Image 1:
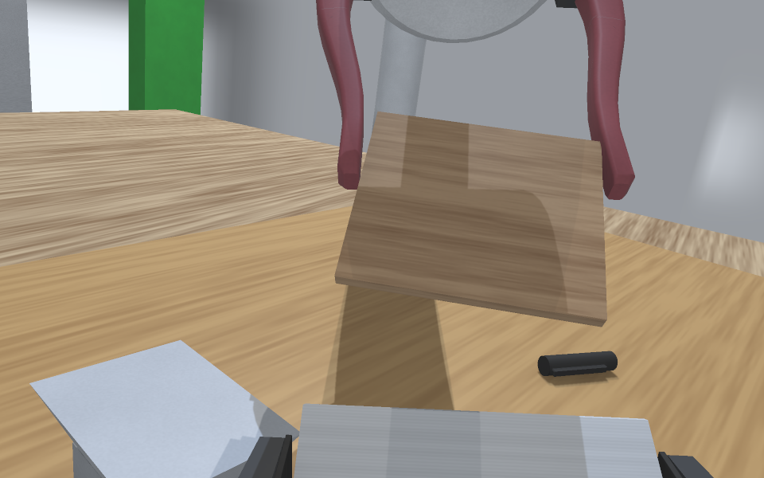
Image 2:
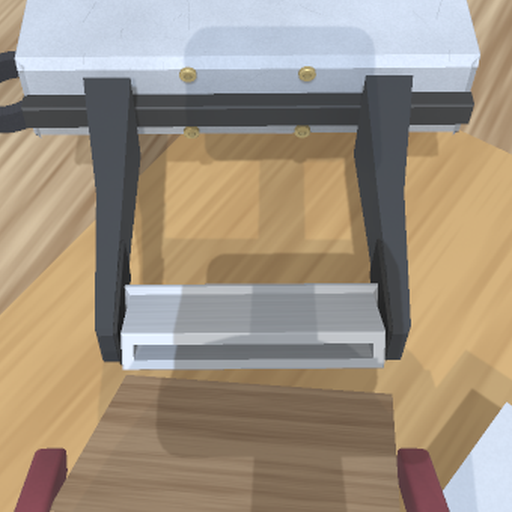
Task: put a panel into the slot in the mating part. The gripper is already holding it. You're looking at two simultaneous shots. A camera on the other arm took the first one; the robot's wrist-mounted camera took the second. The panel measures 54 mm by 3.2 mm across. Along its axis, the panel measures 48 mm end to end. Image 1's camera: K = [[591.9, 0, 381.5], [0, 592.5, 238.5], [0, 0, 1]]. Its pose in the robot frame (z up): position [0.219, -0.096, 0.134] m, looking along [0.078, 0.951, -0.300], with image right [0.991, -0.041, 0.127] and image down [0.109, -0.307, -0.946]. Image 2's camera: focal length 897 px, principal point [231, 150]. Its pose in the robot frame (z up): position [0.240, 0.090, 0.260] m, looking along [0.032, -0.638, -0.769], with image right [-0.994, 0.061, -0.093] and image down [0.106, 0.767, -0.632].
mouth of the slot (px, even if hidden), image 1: [471, 420]
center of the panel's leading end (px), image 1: [466, 301]
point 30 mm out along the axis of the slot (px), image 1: [462, 283]
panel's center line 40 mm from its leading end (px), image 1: [483, 153]
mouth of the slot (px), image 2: [253, 351]
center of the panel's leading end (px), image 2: [256, 391]
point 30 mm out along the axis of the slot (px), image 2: [256, 429]
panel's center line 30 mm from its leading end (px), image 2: [236, 472]
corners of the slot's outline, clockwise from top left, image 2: [133, 345], [373, 343], [373, 358], [133, 360]
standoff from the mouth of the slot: 22.8 mm
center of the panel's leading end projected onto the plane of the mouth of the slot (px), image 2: [253, 335]
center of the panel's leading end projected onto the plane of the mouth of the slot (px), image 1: [473, 411]
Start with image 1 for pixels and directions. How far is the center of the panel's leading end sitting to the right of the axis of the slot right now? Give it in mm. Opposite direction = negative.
0.6
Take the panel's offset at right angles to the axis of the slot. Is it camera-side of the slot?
Yes.
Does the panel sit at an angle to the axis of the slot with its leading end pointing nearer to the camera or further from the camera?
further
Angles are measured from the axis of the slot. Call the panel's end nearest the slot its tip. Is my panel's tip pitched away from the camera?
Yes.
